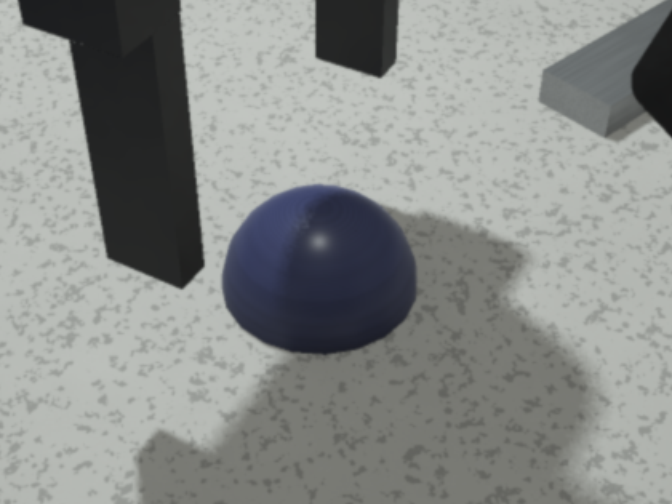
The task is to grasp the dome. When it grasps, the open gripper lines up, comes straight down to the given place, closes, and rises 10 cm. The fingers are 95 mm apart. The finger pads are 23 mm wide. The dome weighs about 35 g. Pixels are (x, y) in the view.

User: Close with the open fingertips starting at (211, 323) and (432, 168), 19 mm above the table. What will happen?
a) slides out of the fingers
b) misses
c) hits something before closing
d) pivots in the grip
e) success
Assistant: a
